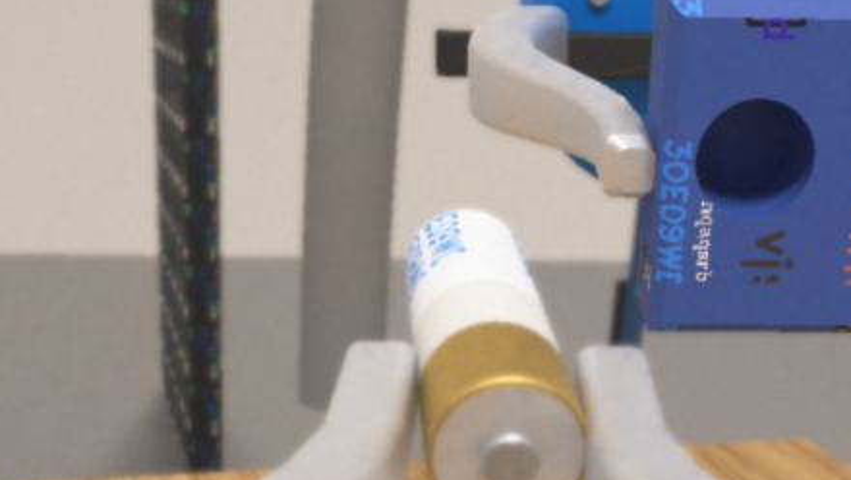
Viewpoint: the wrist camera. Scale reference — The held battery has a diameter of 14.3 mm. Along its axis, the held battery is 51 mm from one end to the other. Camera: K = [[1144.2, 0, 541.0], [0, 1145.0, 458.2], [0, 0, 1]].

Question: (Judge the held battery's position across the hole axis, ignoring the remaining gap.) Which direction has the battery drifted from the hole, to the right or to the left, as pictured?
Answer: It has drifted to the left.
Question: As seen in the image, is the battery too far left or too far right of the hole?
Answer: Too far left
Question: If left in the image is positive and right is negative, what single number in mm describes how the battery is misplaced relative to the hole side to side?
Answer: +38.8 mm
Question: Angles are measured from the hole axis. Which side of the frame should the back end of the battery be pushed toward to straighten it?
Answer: Left
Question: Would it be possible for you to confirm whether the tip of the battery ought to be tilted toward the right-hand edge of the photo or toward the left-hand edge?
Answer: It ought to be tilted toward the right-hand edge.
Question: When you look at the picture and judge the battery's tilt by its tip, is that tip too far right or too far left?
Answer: The tip is too far left.
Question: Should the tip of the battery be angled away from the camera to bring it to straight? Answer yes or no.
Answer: yes
